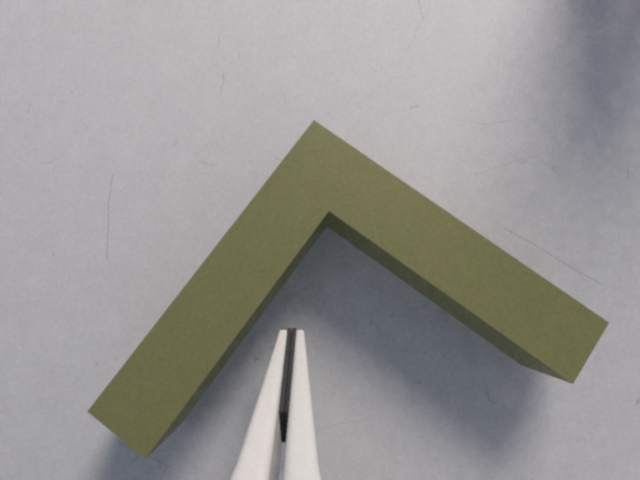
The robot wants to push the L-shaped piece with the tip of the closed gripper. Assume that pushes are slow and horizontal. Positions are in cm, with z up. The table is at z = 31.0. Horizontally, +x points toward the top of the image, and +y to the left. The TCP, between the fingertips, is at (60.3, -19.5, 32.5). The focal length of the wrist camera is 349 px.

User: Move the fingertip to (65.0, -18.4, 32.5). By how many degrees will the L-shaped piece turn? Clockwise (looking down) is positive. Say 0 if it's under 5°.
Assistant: 18

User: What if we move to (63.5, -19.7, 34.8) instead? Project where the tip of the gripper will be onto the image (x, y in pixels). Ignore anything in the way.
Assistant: (293, 256)

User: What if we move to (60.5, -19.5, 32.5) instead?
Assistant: (292, 338)

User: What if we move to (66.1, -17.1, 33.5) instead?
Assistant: (229, 195)

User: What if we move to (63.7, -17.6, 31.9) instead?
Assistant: (249, 260)
